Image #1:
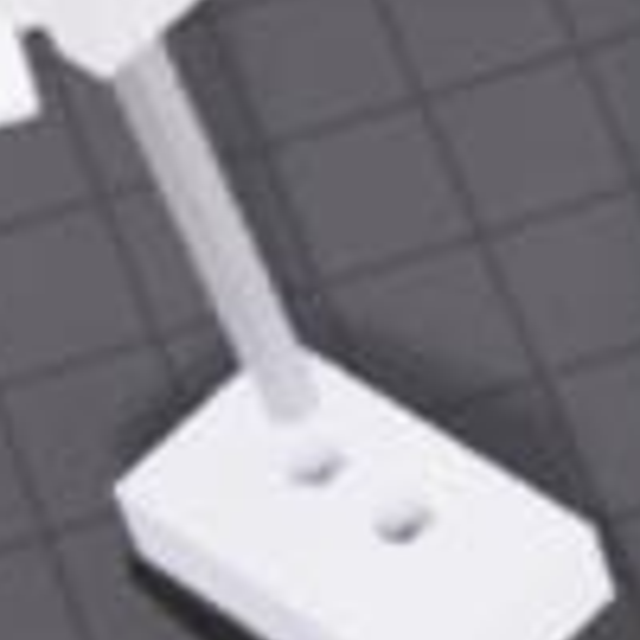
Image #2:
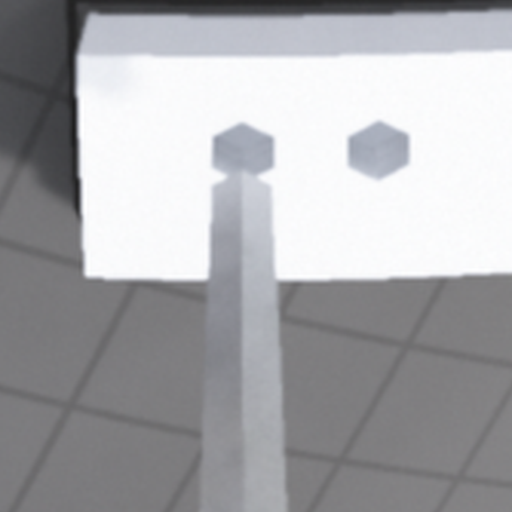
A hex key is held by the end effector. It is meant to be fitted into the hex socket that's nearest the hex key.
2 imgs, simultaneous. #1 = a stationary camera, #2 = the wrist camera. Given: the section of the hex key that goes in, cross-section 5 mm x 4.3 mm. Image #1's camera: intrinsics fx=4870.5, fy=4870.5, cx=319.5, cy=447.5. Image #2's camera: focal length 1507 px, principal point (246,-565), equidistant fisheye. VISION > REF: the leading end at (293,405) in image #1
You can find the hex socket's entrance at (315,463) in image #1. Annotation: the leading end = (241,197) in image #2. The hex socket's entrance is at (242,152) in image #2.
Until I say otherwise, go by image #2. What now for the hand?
Tilt the hex key's back end 3° closer to the camera, pivoting on its leading end. Then push it straight in.
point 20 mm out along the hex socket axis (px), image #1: (254,299)
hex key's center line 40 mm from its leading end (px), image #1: (143,76)
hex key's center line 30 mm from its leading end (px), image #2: (243,479)
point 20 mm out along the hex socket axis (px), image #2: (241,292)
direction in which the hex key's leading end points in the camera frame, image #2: [0.00, -0.06, 1.00]
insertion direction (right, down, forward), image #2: [0.00, 0.00, 1.00]
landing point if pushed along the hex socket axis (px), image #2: (242,152)
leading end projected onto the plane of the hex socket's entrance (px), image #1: (315,462)

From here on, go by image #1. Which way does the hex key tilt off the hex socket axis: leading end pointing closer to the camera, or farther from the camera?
farther

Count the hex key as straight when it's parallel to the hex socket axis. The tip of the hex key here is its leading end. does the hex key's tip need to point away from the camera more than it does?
no
